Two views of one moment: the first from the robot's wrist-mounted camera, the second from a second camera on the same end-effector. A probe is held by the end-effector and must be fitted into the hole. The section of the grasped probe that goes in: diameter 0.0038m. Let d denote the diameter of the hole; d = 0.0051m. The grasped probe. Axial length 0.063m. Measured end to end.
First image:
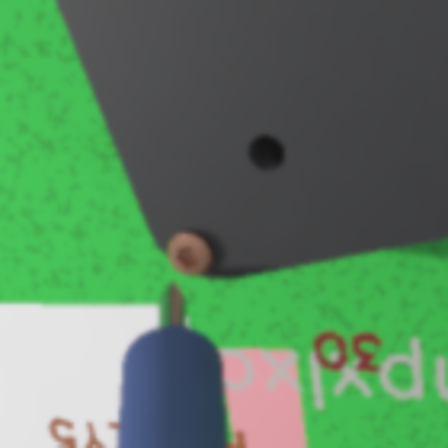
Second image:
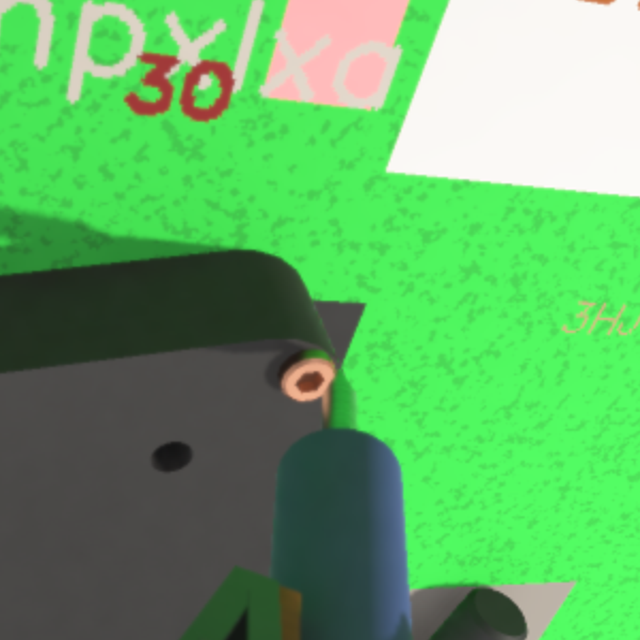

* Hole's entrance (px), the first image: [266, 153]
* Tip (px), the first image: [172, 281]
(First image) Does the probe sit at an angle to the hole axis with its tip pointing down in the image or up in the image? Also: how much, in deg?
4 deg up
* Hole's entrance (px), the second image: [171, 457]
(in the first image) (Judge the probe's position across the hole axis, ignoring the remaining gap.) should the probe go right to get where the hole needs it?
yes
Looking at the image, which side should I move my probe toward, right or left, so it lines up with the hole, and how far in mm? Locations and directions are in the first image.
Right, 11.9 mm
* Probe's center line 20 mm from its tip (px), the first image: [172, 363]
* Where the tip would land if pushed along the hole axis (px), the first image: [181, 270]
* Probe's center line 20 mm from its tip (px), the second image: [339, 474]
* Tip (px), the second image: [339, 371]
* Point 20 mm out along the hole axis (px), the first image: [216, 207]
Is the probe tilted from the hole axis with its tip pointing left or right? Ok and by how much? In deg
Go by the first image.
21 deg left
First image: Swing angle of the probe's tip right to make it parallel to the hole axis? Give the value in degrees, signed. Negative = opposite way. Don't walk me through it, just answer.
21
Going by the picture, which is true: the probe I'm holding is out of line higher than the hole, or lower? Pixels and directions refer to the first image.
lower
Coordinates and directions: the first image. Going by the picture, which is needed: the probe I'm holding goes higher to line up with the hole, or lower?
higher
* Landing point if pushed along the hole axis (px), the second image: [330, 350]
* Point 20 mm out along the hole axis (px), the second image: [211, 587]
